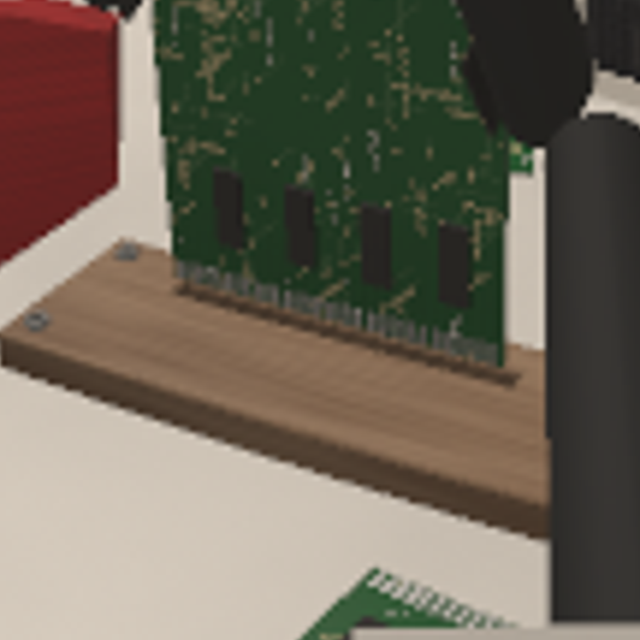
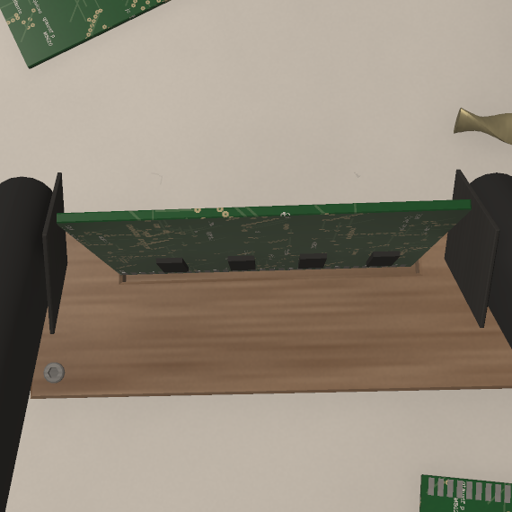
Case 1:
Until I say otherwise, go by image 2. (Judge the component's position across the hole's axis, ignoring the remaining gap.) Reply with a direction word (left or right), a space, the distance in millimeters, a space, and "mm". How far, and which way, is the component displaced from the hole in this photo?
left 1 mm
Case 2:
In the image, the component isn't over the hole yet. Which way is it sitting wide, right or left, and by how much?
Left, 1 mm
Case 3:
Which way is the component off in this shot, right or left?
It's off to the left.
